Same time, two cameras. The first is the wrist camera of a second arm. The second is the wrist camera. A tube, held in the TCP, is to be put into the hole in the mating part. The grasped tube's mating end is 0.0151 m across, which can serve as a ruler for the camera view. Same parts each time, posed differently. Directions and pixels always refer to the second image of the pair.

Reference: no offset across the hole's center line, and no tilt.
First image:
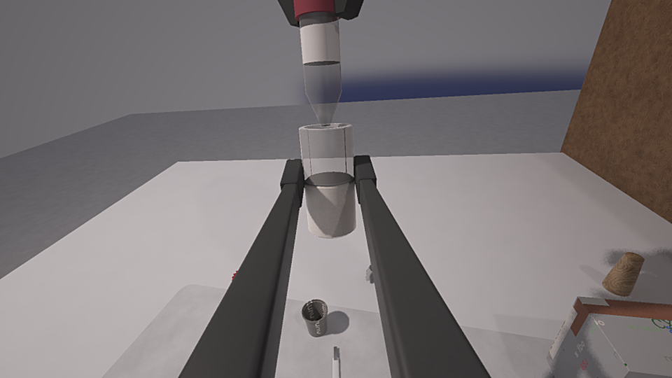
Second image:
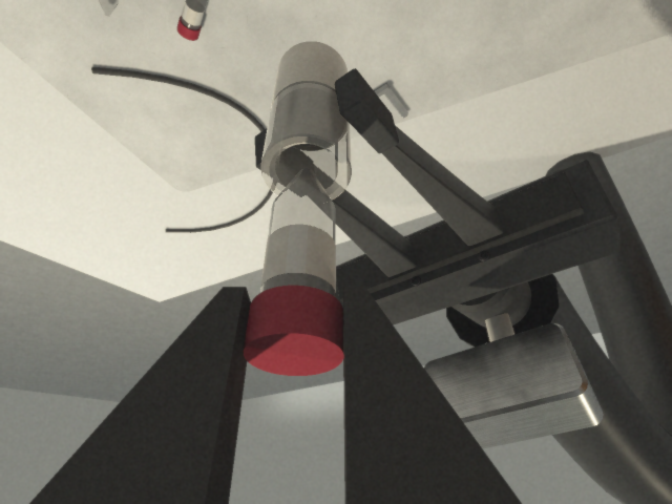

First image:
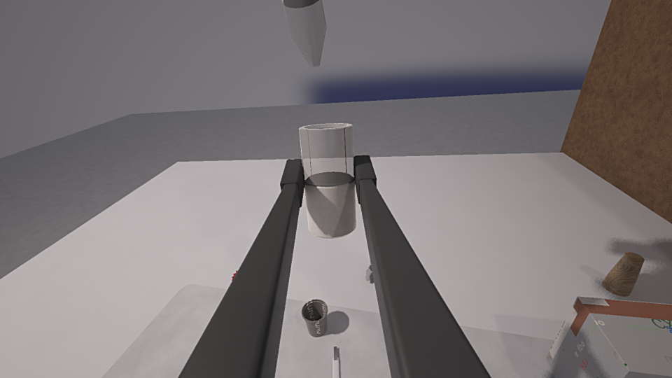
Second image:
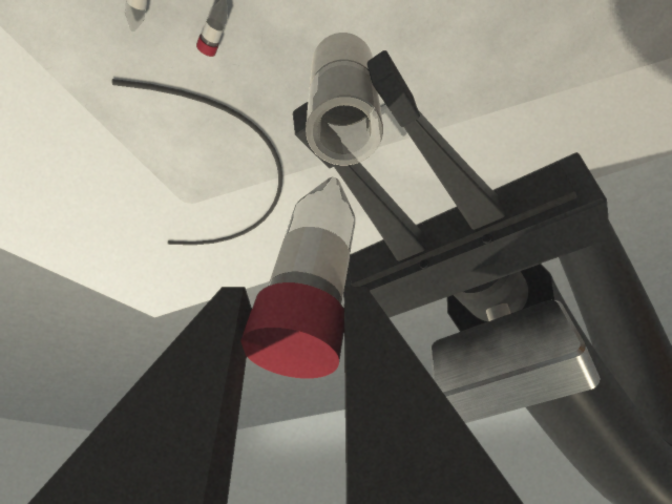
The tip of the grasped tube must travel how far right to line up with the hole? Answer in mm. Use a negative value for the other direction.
3.3

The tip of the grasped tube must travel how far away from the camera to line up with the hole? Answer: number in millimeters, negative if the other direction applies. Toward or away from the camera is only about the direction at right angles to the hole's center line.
-0.2

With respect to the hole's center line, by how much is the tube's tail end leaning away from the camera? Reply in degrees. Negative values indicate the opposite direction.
0

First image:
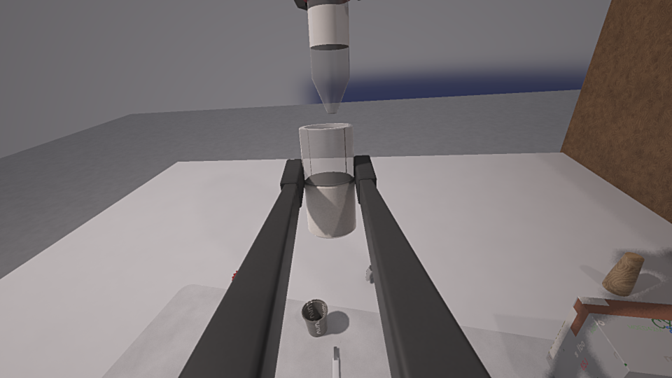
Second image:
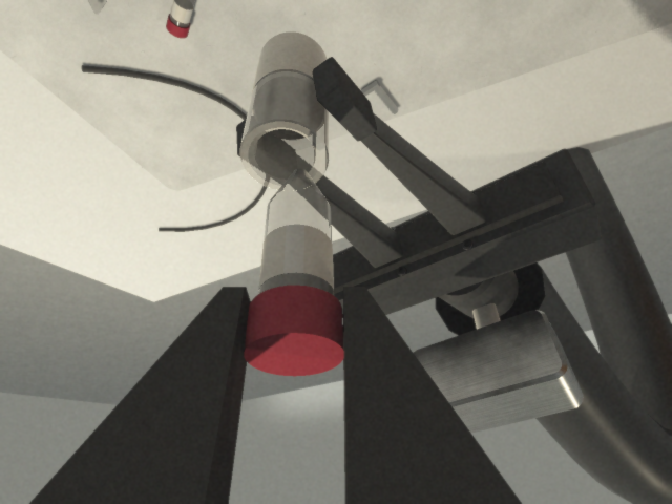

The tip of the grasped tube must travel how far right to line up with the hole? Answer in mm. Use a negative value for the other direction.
-4.3

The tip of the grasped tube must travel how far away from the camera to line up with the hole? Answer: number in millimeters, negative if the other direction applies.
0.0

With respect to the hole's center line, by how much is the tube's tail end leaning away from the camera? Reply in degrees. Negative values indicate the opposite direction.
0
